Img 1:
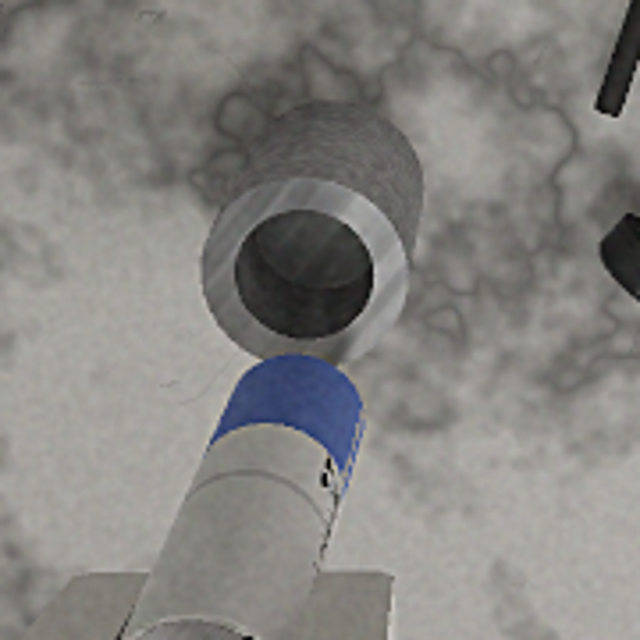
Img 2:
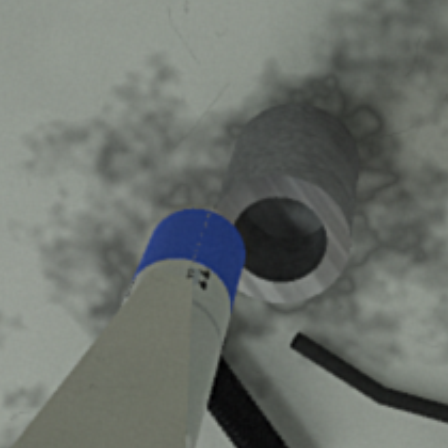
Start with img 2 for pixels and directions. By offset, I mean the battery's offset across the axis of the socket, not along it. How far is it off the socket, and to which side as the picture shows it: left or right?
12 mm to the left
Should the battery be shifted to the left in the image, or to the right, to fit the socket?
It should be shifted to the right.
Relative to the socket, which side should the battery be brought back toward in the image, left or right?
Right
